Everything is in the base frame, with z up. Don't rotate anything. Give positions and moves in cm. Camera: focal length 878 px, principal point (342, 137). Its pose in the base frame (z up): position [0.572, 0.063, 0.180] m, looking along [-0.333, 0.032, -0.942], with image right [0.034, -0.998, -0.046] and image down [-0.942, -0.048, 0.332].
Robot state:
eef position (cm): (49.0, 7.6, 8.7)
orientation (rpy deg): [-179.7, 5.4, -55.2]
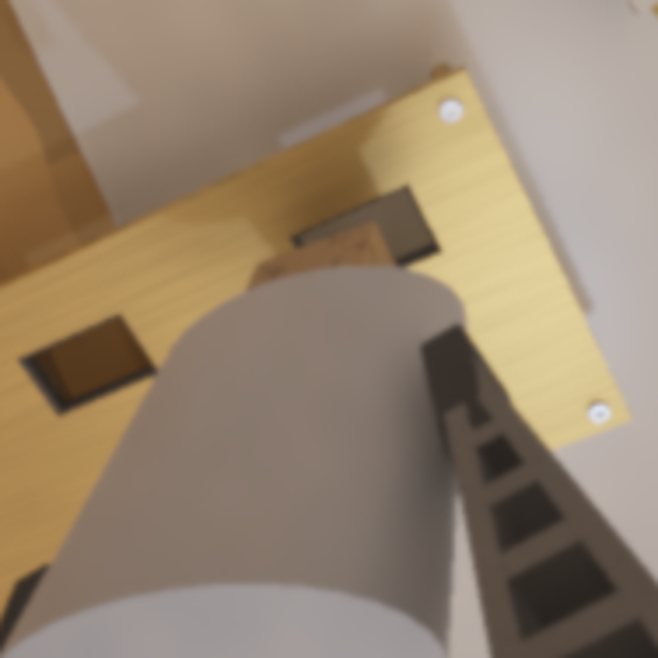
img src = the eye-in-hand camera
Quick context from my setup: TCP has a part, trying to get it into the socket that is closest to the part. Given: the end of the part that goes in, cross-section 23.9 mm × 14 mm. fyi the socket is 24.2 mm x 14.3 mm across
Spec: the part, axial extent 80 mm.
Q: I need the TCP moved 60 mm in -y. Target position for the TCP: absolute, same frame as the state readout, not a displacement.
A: (49.0, 1.6, 8.7)

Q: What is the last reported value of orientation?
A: [-179.7, 5.4, -55.2]

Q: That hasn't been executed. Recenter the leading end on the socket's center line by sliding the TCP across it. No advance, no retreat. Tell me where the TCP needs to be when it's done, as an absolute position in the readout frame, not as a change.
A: (49.0, 7.0, 8.7)
